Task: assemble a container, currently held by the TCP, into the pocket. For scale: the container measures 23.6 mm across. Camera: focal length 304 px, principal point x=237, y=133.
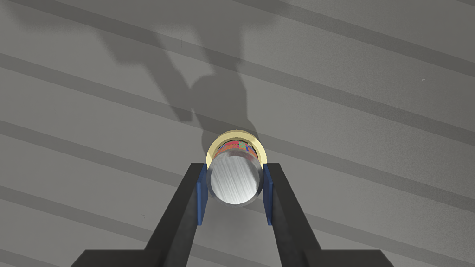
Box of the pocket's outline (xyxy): [214, 139, 258, 183]
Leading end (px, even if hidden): x=235, y=161
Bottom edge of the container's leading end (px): x=235, y=178
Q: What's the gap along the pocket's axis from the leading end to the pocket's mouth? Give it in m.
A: Unclear from nearly end-on: about 0.0000 to 0.0160 m. A side view would settle it.
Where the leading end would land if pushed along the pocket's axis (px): x=235, y=160
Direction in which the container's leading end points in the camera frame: [0.00, -0.07, 1.00]
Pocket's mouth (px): x=236, y=161
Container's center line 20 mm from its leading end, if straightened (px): x=235, y=168
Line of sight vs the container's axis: 9 deg
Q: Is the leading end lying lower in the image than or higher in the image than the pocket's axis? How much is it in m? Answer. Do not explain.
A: 0.0006 m higher
